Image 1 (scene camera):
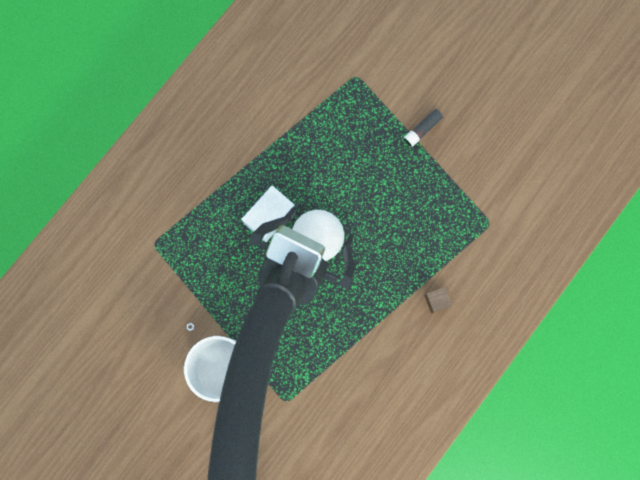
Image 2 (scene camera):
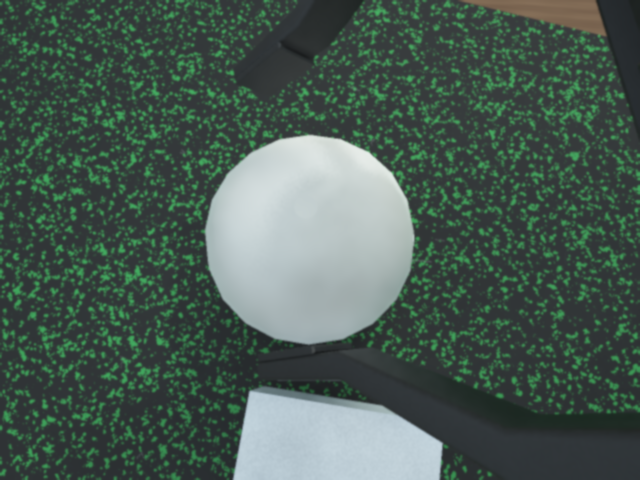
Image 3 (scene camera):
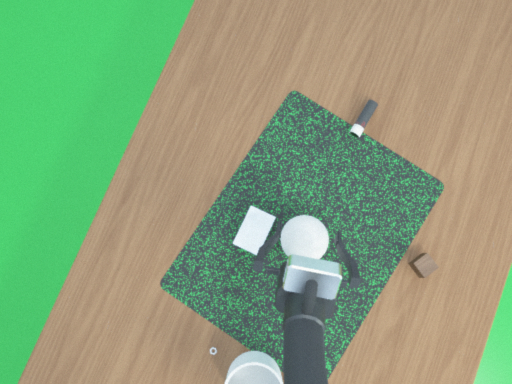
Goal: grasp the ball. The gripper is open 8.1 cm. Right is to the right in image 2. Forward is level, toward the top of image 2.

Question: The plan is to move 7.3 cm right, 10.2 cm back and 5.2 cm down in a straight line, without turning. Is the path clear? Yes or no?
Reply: No
